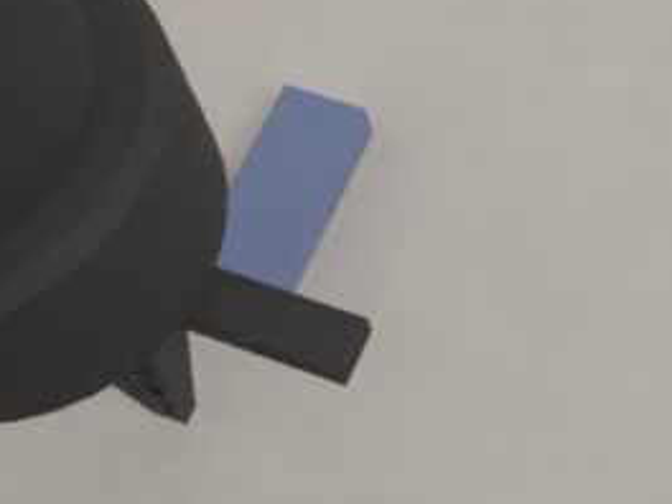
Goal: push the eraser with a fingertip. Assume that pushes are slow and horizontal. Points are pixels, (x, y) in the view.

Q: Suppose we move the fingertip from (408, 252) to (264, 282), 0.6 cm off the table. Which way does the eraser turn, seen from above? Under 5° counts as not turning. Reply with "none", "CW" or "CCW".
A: CW
